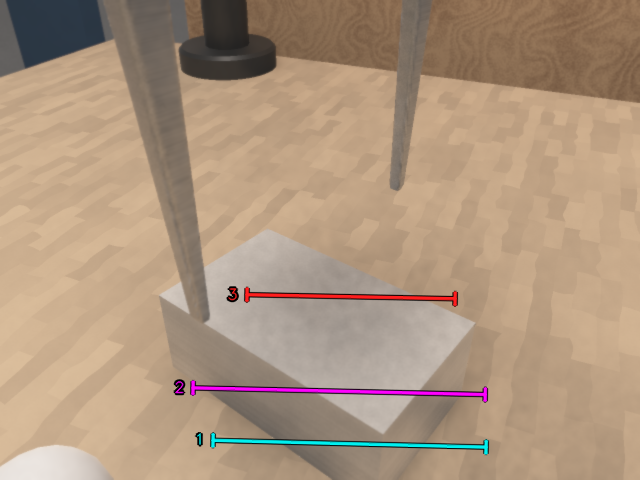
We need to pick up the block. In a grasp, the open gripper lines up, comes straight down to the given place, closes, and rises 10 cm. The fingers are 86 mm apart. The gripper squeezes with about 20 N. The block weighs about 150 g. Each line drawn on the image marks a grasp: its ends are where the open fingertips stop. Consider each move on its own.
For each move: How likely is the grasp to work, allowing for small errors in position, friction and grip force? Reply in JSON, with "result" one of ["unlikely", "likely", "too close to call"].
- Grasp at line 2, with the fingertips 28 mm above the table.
{"result": "unlikely"}
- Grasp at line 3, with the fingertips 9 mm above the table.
{"result": "unlikely"}
